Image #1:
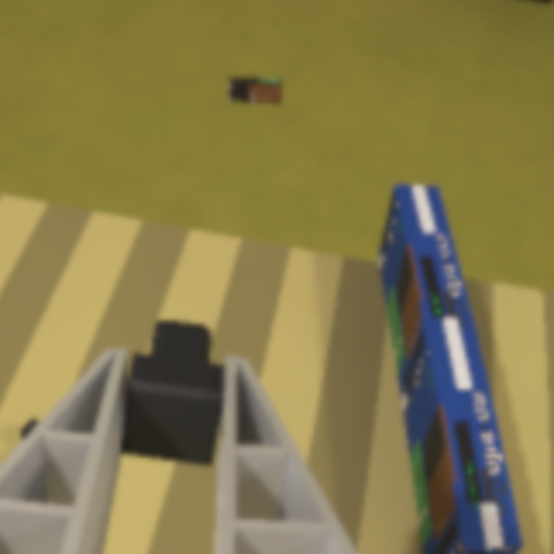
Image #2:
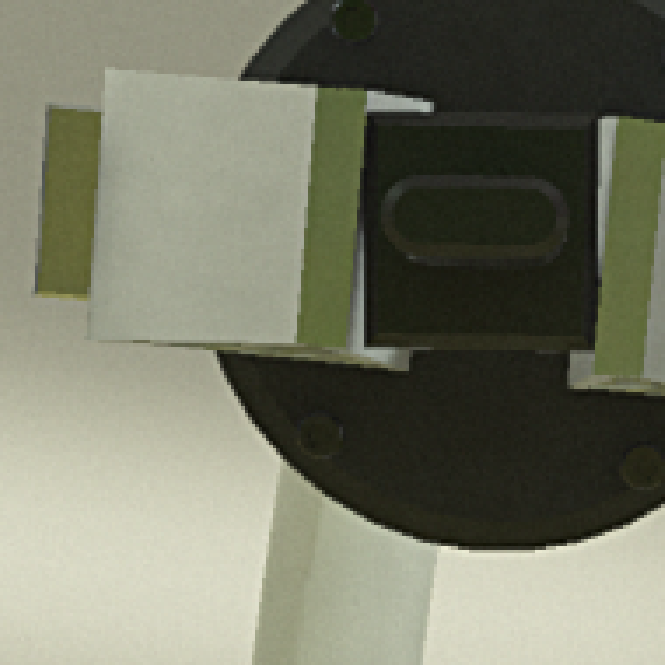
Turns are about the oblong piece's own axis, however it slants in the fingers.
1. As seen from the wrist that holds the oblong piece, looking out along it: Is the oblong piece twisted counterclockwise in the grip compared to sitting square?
No
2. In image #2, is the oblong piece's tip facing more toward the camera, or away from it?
Toward
